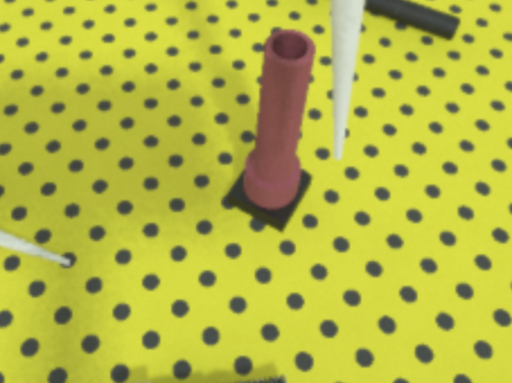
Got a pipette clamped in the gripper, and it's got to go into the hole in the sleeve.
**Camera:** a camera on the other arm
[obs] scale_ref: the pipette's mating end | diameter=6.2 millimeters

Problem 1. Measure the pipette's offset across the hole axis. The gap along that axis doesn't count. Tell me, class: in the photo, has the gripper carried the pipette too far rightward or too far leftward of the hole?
It has carried it too far rightward.

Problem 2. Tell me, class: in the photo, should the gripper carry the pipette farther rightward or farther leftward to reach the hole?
It should carry it farther leftward.

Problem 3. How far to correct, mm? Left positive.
12.7 mm

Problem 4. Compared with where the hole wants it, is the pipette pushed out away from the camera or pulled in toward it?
Pulled in

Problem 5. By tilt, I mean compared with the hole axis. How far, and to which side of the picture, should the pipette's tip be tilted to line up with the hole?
7° to the left

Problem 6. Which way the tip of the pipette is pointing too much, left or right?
It points too much to the right.

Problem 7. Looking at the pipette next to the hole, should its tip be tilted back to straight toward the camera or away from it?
Its tip should be tilted back away from the camera.
